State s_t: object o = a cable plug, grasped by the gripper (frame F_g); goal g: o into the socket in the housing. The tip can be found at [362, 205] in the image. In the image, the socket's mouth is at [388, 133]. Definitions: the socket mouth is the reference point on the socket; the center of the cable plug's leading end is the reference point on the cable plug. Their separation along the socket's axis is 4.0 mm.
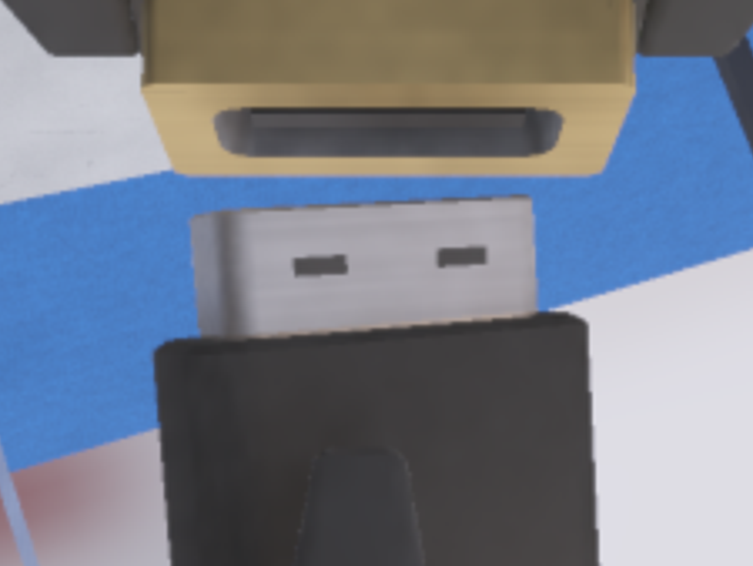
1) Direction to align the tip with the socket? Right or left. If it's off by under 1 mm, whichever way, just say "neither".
Right
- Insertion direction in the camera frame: [0.00, -0.99, 0.14]
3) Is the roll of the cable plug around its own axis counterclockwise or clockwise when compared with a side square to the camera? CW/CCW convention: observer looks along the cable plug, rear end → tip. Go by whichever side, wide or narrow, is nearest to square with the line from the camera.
Clockwise
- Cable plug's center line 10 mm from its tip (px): [374, 372]
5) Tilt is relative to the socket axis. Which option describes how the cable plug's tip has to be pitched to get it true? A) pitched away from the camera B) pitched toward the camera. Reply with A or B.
A
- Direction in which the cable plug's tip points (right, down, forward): [-0.07, -0.99, -0.13]
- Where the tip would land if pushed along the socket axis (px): [363, 140]
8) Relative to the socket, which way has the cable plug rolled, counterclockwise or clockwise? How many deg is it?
22.3 degrees clockwise
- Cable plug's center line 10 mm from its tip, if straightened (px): [362, 369]
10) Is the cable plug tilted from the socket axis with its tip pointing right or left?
Left
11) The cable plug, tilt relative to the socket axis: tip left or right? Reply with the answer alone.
Left
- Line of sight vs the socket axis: 69.5 degrees
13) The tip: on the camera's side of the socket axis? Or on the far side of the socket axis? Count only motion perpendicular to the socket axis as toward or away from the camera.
Far side
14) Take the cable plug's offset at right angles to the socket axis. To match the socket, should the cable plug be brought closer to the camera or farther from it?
Closer
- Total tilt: 16.2 degrees
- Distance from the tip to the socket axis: 1.9 mm
